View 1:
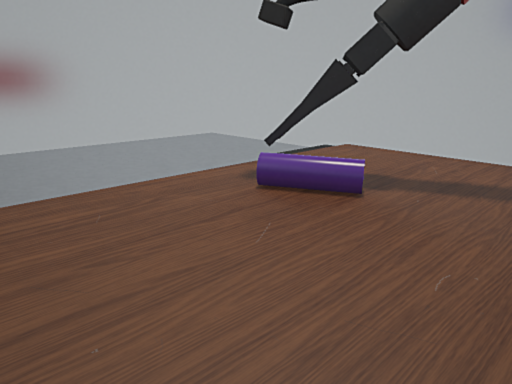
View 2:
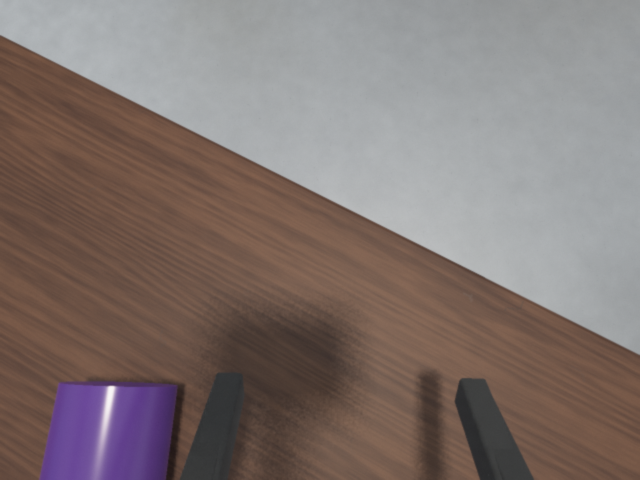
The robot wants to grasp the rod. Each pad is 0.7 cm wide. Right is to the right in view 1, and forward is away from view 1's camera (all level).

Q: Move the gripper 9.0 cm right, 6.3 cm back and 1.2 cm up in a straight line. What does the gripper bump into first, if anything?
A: Nothing
